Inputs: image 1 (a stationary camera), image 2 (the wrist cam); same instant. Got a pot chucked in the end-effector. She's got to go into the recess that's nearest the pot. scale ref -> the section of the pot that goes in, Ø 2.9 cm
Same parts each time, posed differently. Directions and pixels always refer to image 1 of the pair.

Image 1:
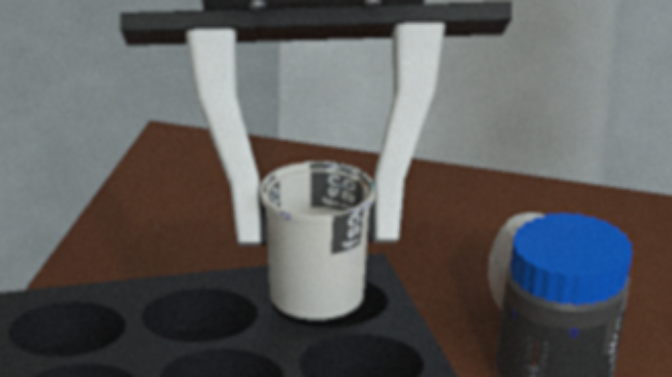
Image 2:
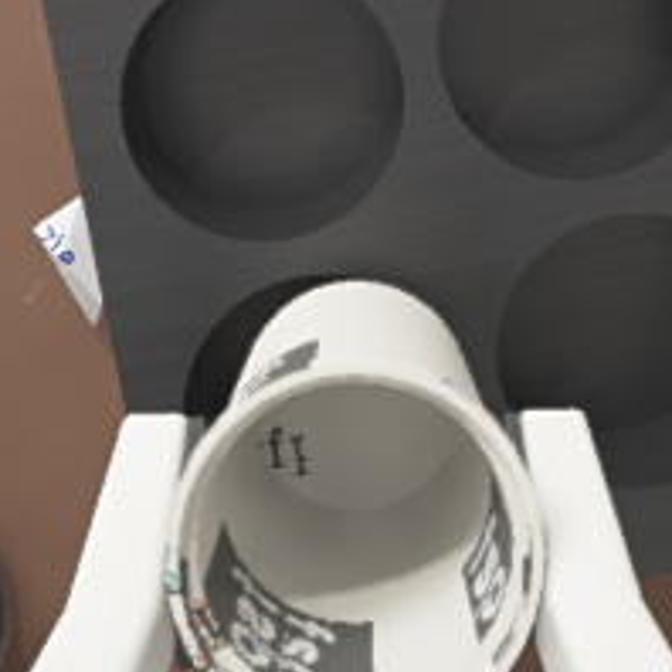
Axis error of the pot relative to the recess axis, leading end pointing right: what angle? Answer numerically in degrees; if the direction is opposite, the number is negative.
0

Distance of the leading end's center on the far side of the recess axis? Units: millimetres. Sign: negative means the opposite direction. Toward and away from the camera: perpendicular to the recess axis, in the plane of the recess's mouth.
-4.5

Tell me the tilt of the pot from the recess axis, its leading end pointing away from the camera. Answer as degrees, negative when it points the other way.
+5

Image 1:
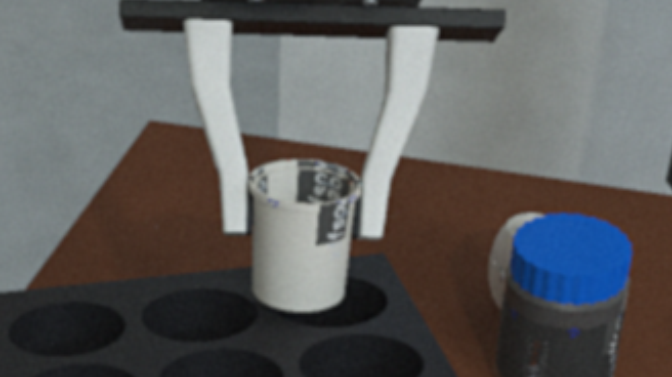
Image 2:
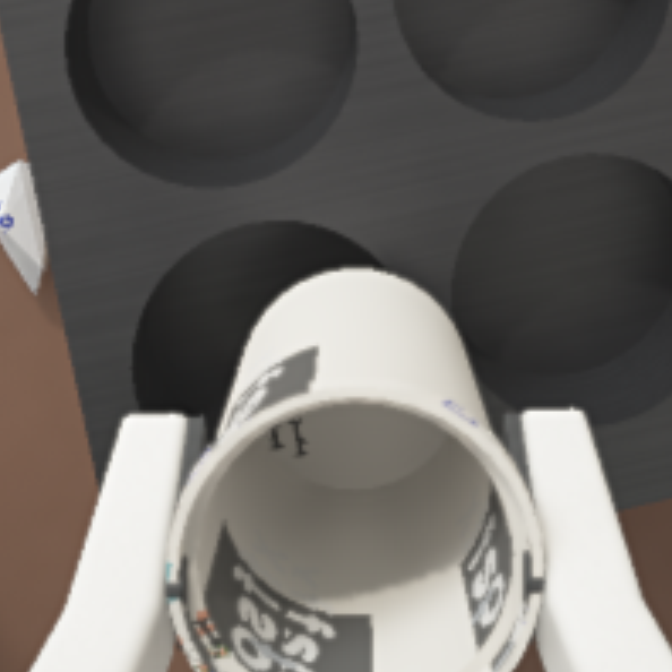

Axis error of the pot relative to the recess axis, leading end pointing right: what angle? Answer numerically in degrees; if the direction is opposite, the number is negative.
-4

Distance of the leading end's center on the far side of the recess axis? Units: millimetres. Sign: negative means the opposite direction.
+1.4

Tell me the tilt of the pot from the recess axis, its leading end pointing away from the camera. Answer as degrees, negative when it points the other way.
+1

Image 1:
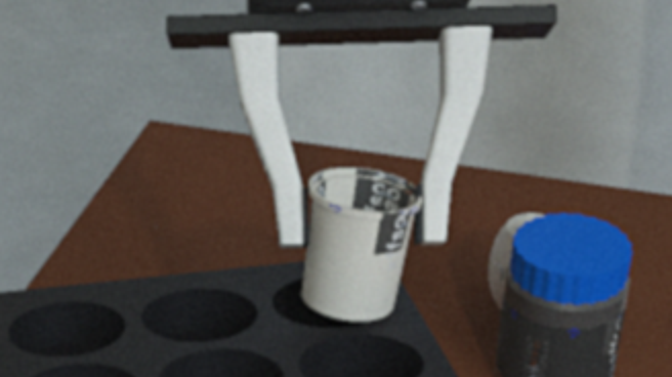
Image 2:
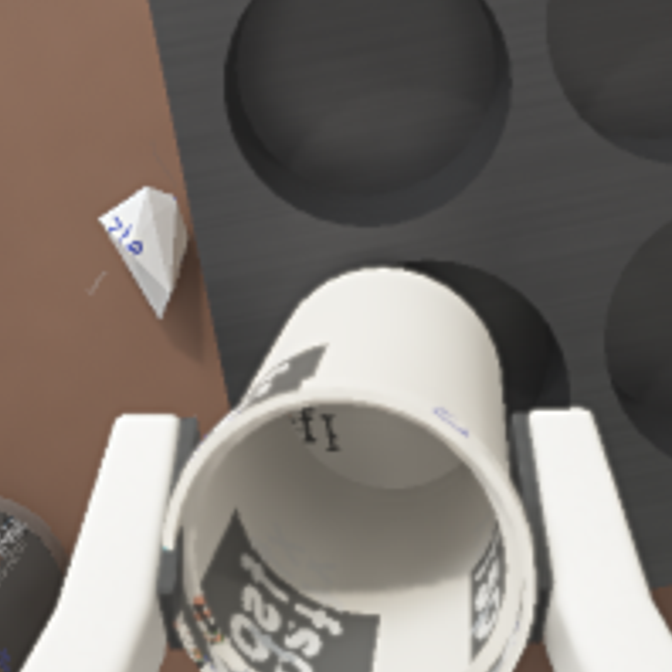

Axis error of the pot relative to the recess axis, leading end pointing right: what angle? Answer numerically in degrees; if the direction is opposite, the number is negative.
-8

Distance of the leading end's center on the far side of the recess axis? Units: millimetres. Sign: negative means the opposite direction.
-3.6

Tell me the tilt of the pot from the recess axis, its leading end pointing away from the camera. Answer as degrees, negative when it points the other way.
-1

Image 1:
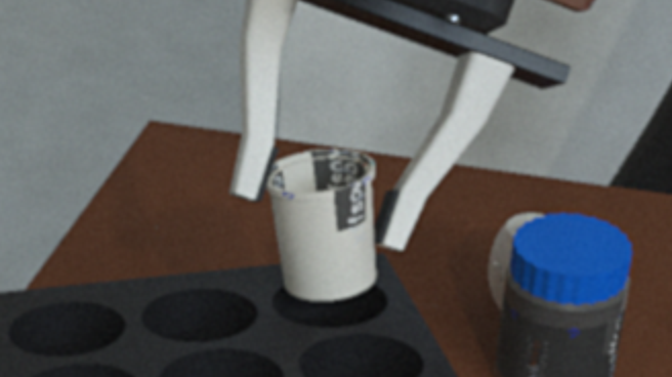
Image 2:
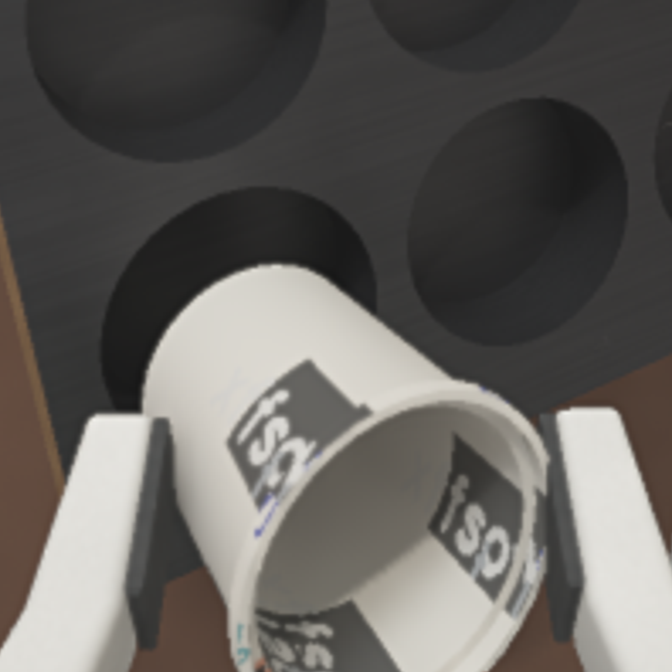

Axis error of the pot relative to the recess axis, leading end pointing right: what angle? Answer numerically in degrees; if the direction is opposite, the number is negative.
+6

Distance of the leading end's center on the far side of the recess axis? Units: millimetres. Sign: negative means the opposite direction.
+4.3

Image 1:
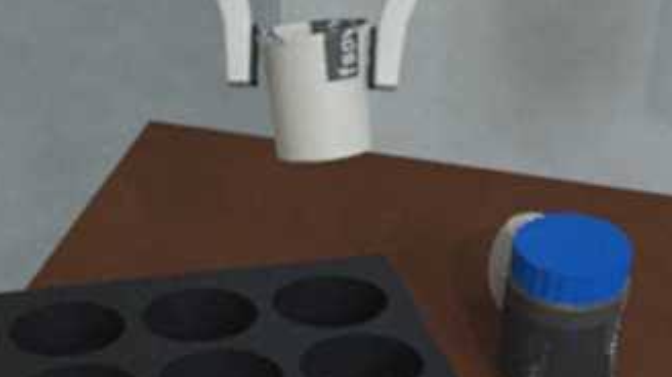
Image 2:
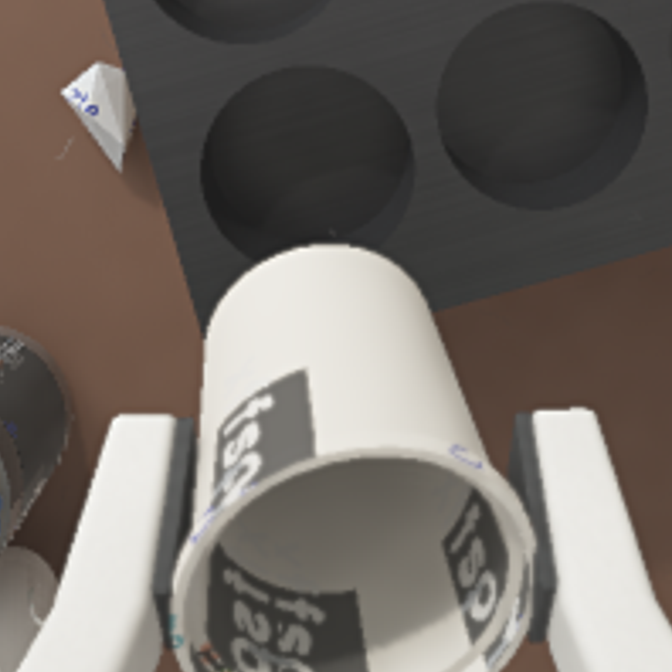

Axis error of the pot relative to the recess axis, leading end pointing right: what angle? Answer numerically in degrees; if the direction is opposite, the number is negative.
+5

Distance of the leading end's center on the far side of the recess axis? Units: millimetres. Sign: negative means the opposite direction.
+7.8

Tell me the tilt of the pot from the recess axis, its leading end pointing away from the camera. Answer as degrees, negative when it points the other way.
-11
